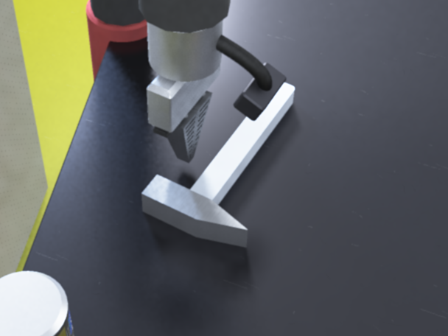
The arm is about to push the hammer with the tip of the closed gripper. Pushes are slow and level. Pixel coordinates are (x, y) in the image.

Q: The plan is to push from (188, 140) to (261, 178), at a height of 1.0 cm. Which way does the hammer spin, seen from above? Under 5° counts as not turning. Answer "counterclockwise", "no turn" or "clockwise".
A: clockwise
